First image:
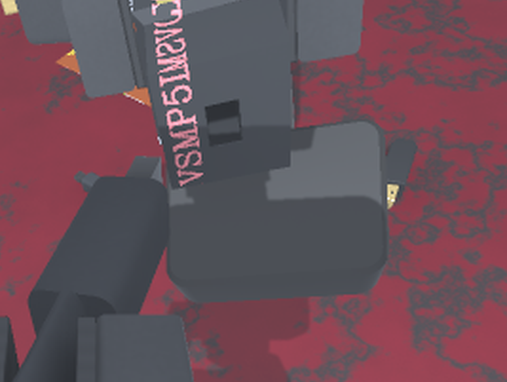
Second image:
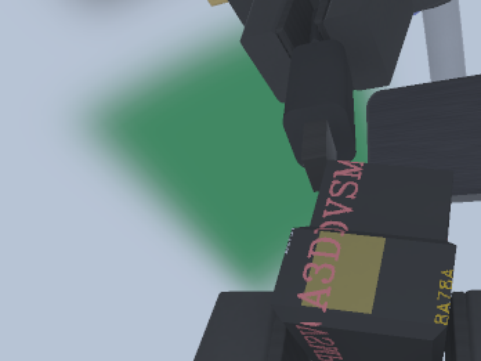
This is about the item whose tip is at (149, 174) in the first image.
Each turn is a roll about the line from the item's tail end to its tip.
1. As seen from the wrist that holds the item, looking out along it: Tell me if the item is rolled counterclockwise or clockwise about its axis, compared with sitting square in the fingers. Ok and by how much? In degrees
7° counterclockwise

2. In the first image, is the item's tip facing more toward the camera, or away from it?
Away

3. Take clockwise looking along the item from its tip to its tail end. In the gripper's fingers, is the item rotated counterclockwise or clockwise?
Clockwise

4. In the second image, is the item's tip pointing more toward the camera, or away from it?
Toward
